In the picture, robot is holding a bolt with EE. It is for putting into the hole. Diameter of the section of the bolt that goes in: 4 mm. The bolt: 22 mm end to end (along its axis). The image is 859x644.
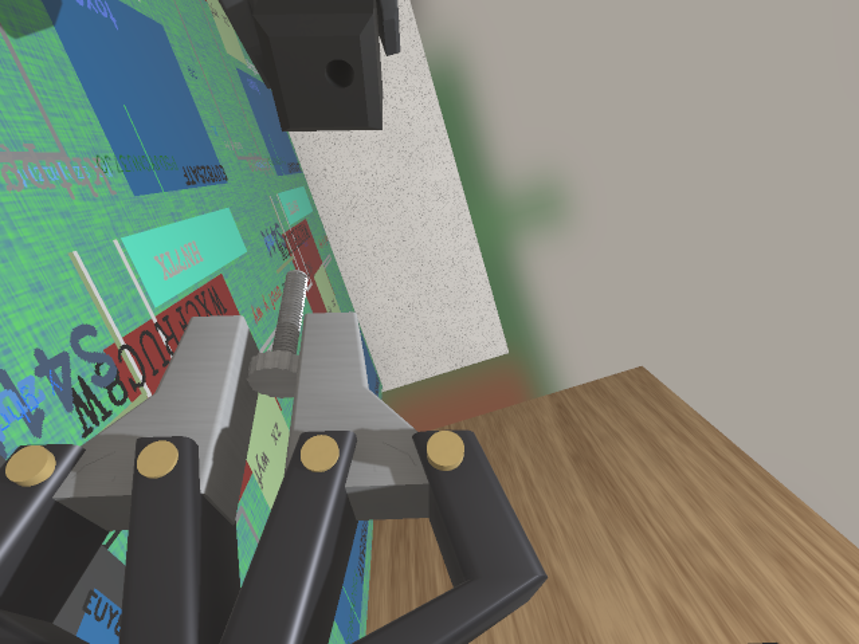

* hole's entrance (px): (339, 74)
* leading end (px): (297, 276)
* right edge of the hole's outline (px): (354, 77)
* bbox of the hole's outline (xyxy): [324, 59, 354, 87]
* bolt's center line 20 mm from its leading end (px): (280, 373)
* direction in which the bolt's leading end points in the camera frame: [-0.02, -0.81, 0.59]
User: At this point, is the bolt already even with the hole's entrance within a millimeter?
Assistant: no
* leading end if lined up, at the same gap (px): (327, 176)
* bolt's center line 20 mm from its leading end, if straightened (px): (283, 373)
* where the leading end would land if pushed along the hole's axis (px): (311, 175)
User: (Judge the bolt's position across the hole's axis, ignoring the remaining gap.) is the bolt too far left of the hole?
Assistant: yes
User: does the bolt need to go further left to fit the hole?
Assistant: no
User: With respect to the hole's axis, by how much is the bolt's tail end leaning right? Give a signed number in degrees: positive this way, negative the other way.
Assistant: -1
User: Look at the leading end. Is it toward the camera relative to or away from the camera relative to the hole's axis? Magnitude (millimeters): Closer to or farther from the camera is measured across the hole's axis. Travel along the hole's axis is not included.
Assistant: away, 23.4 mm
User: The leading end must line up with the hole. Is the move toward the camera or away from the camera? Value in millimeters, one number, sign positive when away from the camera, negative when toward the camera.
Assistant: -23.4
